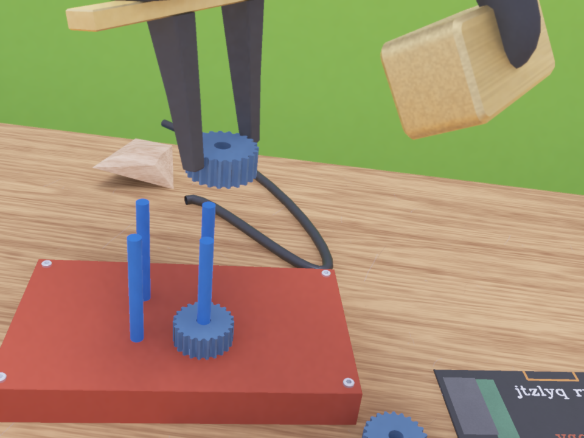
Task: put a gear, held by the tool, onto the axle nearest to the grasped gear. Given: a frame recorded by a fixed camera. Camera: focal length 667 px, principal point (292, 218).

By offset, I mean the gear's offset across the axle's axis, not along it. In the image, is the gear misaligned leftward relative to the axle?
No
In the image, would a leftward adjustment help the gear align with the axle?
Yes
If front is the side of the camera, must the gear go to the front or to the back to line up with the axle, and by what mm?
To the back, 4.8 mm.
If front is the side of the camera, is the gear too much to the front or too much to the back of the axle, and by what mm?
Too much to the front, 4.8 mm.
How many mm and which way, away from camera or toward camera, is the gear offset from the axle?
4.8 mm toward the camera.
